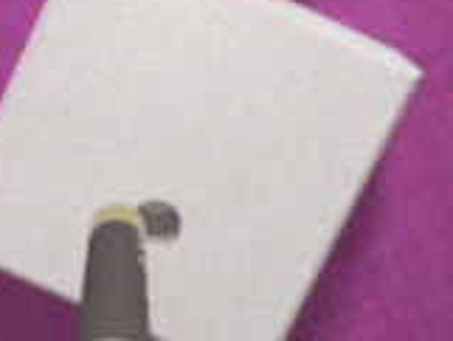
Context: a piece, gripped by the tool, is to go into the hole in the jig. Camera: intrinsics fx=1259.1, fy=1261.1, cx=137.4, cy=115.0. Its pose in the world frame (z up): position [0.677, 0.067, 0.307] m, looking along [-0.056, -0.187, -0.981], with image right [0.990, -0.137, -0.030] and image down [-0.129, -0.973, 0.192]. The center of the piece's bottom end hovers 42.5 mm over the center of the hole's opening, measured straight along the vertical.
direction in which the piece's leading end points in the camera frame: [-0.01, -0.15, 0.99]
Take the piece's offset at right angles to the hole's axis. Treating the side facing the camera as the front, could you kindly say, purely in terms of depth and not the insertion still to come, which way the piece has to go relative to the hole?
Toward the back
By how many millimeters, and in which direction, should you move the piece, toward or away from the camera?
10.7 mm away from the camera
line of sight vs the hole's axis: 16°
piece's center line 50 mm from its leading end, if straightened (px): [101, 321]
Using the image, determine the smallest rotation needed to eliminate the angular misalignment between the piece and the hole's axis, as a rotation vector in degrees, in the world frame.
[2, -2, 0]
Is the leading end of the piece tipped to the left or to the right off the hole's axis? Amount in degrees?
left, 2°
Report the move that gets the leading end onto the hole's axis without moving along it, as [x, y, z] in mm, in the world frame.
[5.0, -12.3, 0.0]
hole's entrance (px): [155, 224]
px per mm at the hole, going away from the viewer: 4.3
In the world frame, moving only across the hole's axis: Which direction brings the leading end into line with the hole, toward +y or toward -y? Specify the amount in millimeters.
-y, 12.3 mm
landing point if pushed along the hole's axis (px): [125, 174]
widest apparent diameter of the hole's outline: 53 px
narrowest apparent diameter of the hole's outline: 51 px
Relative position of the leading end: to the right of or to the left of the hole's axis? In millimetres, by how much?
left, 7.8 mm
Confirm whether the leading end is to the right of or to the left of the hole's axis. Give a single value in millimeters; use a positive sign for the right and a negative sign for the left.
-7.8
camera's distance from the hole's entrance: 28.3 cm
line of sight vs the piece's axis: 14°
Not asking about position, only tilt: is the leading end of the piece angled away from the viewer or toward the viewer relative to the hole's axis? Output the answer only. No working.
away
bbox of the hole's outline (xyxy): [129, 199, 182, 250]
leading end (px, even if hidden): [116, 228]
